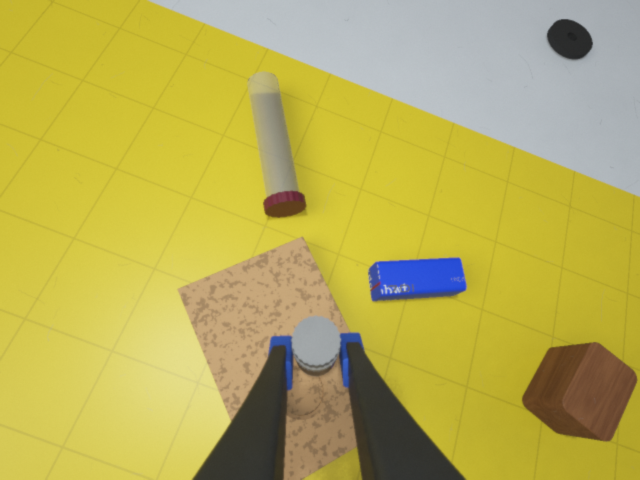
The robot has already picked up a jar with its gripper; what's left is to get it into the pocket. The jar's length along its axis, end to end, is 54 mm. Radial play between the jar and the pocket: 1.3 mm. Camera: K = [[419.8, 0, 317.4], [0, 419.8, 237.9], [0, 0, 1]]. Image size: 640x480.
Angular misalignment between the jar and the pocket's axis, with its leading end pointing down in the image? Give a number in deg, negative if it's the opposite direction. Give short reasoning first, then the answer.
Leading end at [315, 355]
50 mm back along its center line: [316, 341]
If it were straight, that would be at [334, 348]
The difference has a component of 6.7 px up in the image
At about 2.48 px/mm, that's 6.7 / 2.48 = 2.7 mm
Its back end leans asin(2.7 / 50) = 3° that way, so its leading end points down in the image
Answer: 3

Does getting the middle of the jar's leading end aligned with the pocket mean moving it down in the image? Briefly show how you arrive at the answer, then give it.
Leading end at [315, 355], pocket at [301, 391]
Gap along the axis ≈ 4.4 mm
Pushed straight in, it lands at [314, 356]
Its miss has a component of 35.0 px up in the image
Scale that way ≈ 1.99 px/mm
Offset = 35.0 / 1.99 = 17.6 mm
Answer: Yes

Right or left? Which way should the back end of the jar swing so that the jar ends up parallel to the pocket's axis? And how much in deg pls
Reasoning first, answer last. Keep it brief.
Leading end at [315, 355]
50 mm back along its center line: [316, 341]
If it were straight, that would be at [334, 348]
The difference has a component of 17.6 px left
At about 2.38 px/mm, that's 17.6 / 2.38 = 7.4 mm
Its back end leans asin(7.4 / 50) = 9° that way, so its leading end points right
Answer: Right, 9°

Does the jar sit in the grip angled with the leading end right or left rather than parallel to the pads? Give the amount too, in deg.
0°

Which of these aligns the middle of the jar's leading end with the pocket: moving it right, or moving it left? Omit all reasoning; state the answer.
Left

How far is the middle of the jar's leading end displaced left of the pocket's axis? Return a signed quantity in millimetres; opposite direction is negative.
-6.7

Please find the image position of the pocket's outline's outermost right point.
[324, 391]

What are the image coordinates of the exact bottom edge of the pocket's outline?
[301, 415]

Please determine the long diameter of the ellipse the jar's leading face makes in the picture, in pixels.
33 px

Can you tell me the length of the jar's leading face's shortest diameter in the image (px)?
32 px

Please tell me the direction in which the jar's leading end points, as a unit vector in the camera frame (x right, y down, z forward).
[-0.01, 0.38, 0.93]

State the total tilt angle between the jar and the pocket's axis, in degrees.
9°
